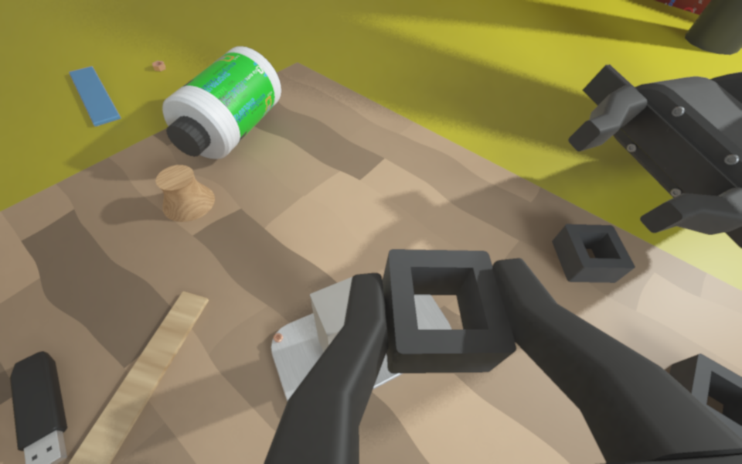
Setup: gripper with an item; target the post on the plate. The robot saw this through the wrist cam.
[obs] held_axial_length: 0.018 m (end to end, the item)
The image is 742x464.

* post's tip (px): x=340, y=304
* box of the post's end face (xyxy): [309, 276, 372, 336]
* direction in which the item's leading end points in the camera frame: [-0.08, 0.61, 0.79]
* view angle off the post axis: 24.3°
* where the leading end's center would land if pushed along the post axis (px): x=422, y=342
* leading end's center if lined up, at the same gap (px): x=339, y=280
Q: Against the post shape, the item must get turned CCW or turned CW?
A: CCW
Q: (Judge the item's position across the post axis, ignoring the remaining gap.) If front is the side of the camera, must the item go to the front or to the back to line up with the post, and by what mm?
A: To the back, 8 mm.
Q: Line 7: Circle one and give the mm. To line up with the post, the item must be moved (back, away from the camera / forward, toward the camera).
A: Back, away from the camera, 8 mm
